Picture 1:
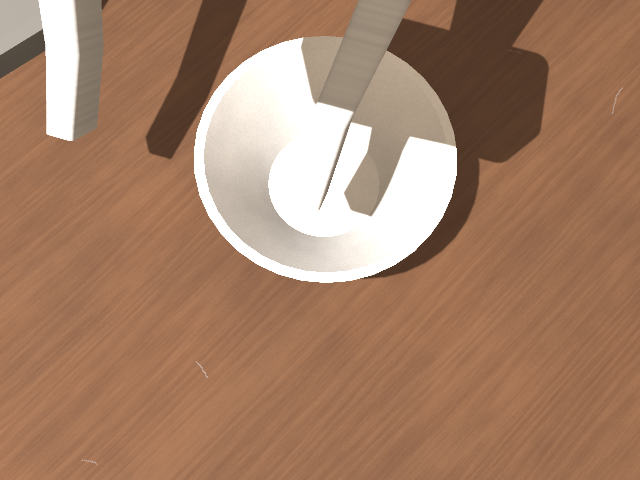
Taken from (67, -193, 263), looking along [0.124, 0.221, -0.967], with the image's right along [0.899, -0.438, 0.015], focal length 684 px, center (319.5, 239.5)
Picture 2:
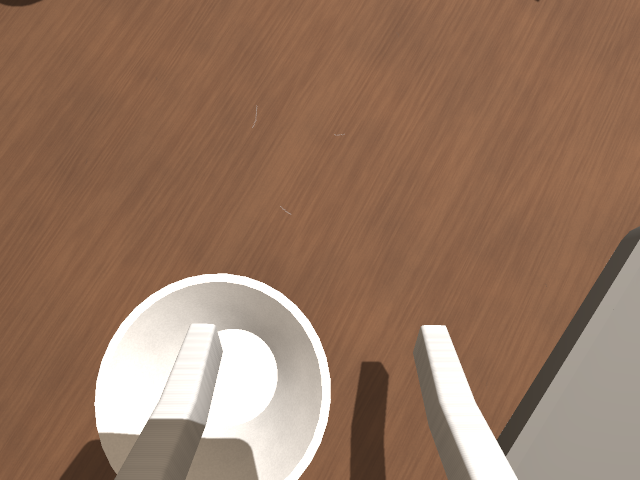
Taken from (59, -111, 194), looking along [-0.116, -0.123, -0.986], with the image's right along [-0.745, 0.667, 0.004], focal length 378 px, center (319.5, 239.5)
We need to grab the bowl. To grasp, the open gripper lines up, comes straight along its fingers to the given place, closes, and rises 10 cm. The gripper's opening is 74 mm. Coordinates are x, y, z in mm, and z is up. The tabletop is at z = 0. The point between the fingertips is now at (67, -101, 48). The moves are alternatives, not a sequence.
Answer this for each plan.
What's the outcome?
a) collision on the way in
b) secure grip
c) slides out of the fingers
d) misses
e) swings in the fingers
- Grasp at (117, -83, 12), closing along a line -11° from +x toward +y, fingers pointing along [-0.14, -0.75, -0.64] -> c
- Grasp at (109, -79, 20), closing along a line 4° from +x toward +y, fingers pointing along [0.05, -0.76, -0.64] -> c
